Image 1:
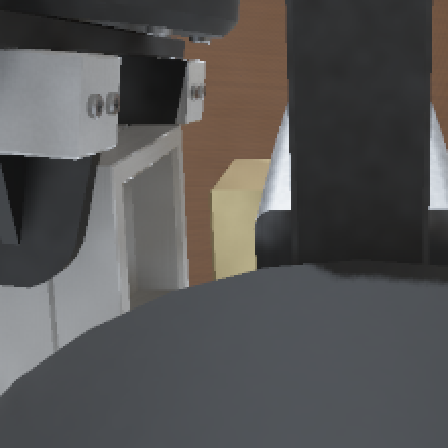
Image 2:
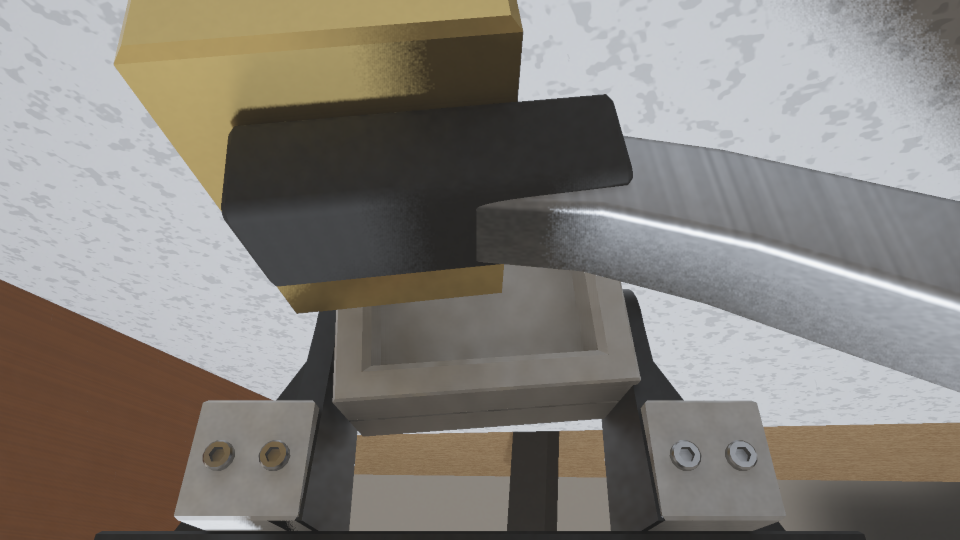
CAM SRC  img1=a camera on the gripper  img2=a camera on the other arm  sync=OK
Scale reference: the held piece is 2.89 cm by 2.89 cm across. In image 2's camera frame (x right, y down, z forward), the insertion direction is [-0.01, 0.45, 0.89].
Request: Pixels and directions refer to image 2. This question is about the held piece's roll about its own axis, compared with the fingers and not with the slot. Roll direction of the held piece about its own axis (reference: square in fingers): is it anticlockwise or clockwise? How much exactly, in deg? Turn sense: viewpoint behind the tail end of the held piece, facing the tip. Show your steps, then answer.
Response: Across its tip, its midline runs from [306, 227] to [484, 210]
Square in the fingers, that would run from [306, 227] to [484, 210]
So it's rolled about 0°
Answer: 0 deg
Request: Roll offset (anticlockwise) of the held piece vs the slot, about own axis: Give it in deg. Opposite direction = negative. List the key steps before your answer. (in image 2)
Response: Across its tip, its midline runs from [306, 227] to [484, 210]
Matched to the slot, that would run from [306, 224] to [484, 213]
So it's rolled about 2° anticlockwise
Answer: 2
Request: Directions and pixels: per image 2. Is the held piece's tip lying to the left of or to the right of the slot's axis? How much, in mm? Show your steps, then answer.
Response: Tip at [395, 219], slot at [477, 254]
Gap along the axis ≈ 12.2 mm
Pushed straight in, it lands at [404, 256]
Its miss has a component of 72.5 px to the left
Scale that way ≈ 5.81 px/mm
Offset = 72.5 / 5.81 = 12.5 mm
Answer: Left, 12.5 mm
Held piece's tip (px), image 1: [223, 230]
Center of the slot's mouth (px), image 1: [158, 246]
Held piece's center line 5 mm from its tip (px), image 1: [243, 230]
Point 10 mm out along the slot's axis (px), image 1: [202, 246]
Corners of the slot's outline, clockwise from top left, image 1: [125, 187], [176, 151], [183, 290], [135, 361]
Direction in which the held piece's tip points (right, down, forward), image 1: [-1.00, 0.01, 0.01]
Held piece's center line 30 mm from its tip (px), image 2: [360, 72]
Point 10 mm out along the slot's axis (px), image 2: [477, 224]
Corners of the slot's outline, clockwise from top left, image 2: [371, 173], [567, 162], [599, 347], [369, 363]
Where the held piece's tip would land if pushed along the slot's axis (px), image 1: [174, 230]
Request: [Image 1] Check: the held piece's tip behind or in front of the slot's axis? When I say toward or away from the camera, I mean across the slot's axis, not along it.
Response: Behind
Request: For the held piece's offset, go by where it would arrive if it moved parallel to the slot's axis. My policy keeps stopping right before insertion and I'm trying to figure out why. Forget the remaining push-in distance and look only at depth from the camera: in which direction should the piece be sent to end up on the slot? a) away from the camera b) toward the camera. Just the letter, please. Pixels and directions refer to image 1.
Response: b
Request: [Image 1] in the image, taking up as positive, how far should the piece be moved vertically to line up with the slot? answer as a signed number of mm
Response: -3.6 mm
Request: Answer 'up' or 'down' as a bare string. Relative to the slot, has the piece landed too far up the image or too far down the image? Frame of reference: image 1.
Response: up
